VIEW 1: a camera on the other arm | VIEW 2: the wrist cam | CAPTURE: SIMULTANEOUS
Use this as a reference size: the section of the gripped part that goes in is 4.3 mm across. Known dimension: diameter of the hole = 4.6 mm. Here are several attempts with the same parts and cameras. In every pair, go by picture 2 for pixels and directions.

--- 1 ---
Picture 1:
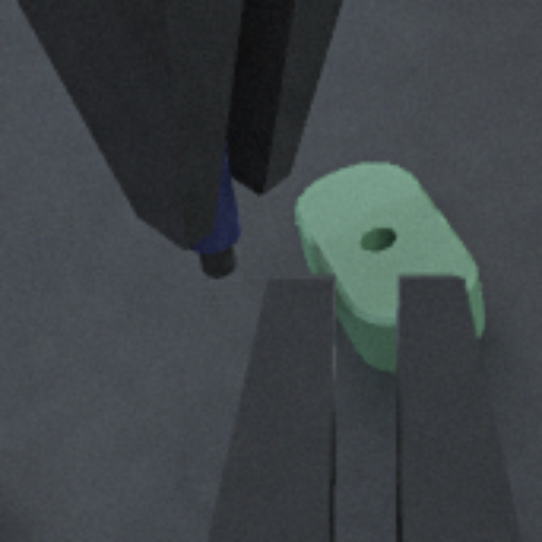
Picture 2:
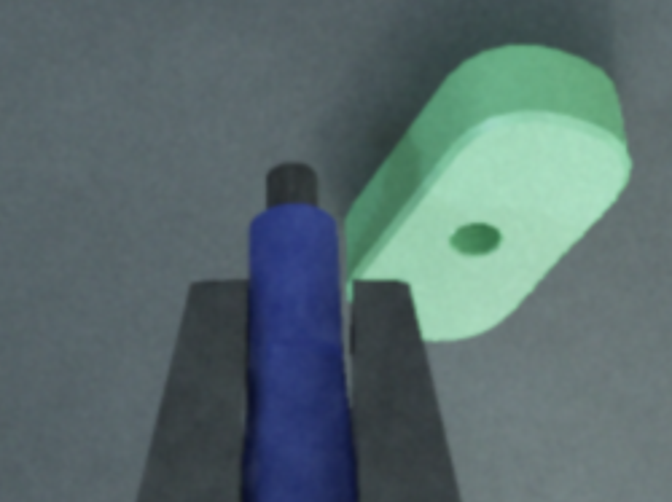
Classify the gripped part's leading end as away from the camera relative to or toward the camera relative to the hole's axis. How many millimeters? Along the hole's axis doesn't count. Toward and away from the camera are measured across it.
12 mm toward
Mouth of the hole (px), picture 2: (475, 240)

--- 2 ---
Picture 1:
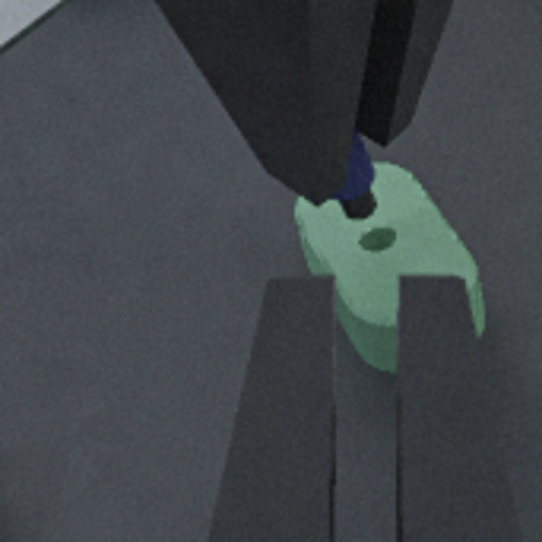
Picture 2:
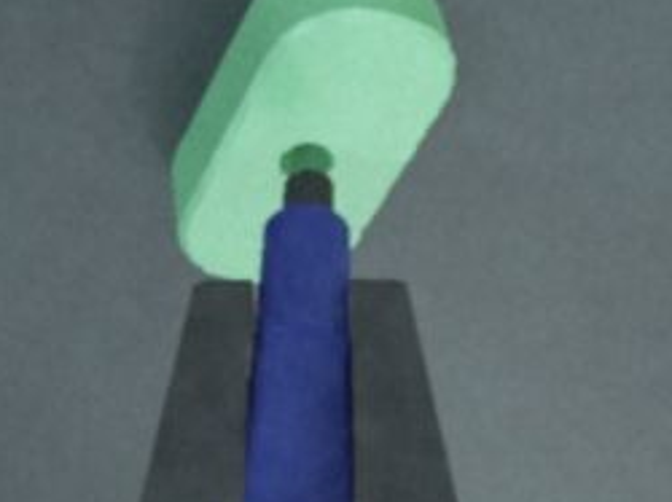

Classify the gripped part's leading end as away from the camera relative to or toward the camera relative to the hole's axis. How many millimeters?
2 mm toward
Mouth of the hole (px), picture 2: (306, 163)

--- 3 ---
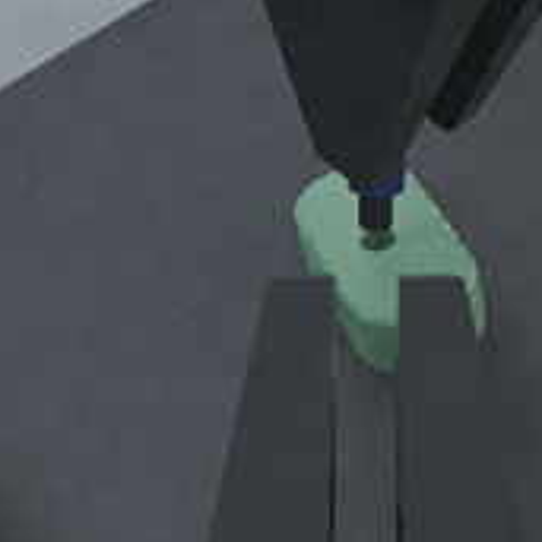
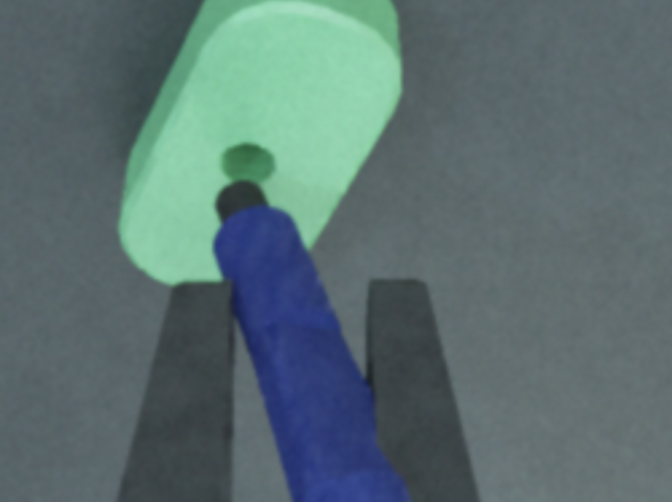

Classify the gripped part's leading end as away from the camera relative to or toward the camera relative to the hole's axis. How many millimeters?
1 mm away
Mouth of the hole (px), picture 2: (247, 165)
